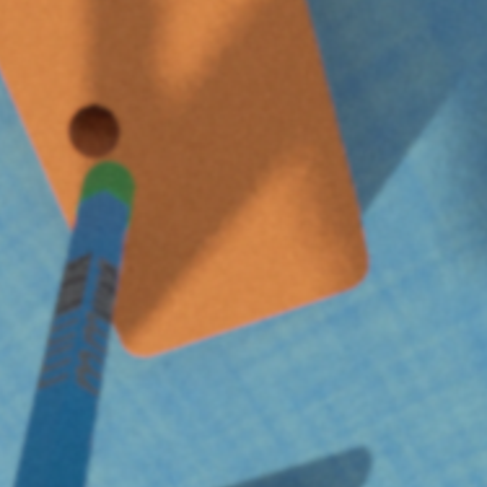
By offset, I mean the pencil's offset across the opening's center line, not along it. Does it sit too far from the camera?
No.

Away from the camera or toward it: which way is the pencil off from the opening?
toward

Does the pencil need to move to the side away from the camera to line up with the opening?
Yes

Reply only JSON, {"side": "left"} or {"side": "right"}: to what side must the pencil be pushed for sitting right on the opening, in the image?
{"side": "left"}

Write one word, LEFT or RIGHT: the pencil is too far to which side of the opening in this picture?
RIGHT

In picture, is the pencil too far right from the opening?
Yes
